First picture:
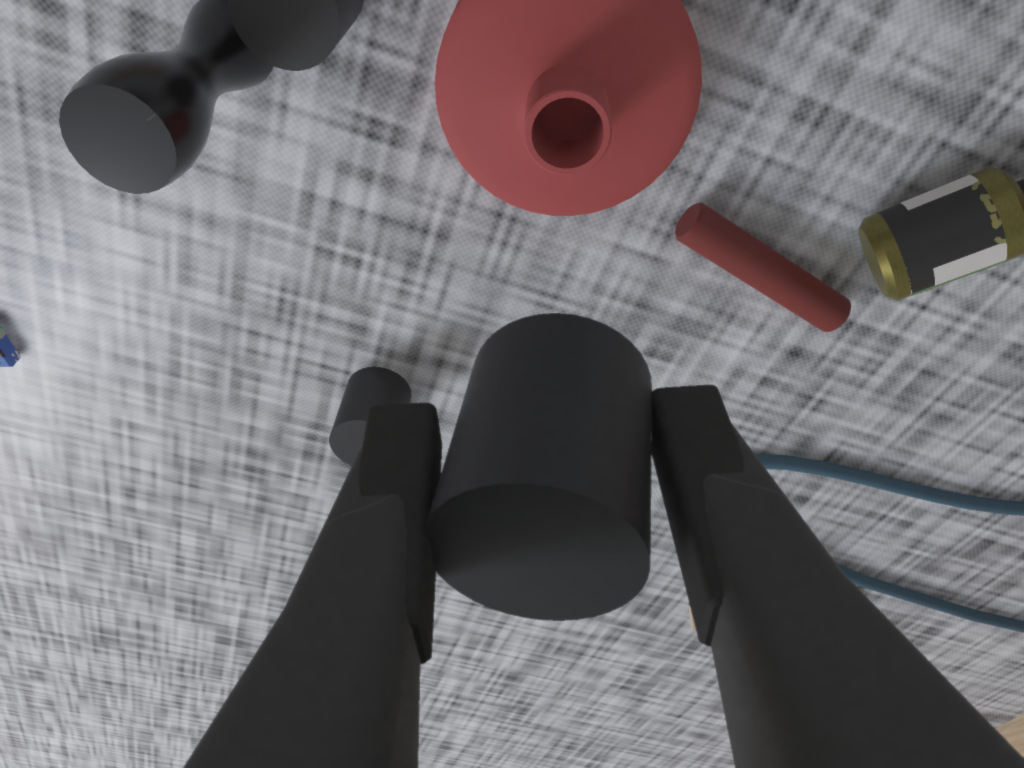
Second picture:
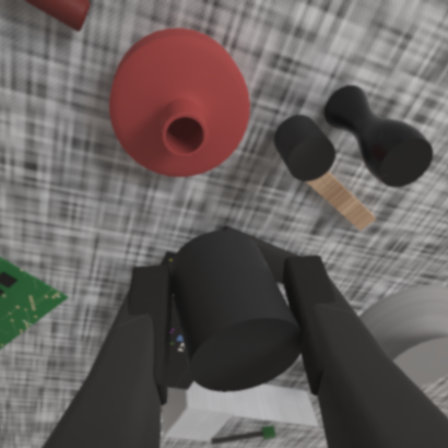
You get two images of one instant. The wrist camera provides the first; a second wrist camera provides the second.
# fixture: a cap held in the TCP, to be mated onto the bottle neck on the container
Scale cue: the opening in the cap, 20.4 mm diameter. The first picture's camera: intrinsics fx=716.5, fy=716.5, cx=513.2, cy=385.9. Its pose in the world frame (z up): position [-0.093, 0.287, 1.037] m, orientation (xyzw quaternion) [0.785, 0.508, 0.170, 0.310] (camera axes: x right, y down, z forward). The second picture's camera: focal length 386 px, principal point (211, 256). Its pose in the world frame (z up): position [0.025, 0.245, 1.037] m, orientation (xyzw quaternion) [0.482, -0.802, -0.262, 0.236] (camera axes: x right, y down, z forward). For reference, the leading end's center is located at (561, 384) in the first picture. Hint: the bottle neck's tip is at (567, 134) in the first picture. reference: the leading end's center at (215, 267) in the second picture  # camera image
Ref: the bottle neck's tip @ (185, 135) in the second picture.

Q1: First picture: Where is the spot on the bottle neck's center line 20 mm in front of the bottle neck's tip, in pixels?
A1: (568, 175)
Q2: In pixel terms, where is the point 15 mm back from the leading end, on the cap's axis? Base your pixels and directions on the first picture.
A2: (547, 471)
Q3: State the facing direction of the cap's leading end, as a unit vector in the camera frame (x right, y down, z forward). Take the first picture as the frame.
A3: [0.15, -0.66, 0.74]
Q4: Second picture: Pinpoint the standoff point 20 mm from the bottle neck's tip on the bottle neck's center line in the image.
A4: (189, 158)
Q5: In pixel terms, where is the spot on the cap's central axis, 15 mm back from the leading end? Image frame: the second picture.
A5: (231, 312)
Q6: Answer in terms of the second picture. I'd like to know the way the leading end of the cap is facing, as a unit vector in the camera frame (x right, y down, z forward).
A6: [-0.23, -0.63, 0.74]
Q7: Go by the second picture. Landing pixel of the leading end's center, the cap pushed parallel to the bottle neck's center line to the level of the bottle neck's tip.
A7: (188, 134)
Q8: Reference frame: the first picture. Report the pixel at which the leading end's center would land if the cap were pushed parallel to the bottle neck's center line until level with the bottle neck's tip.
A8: (560, 137)
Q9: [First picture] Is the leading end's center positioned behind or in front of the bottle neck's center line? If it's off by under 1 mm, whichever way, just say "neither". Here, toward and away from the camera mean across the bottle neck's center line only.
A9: neither
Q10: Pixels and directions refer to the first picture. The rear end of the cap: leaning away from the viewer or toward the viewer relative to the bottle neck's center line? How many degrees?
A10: 0°
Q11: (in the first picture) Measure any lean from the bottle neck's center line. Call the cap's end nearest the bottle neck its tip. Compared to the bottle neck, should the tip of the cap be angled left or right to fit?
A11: Left.
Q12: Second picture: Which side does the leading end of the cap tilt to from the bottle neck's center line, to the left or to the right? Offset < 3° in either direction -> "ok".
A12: left
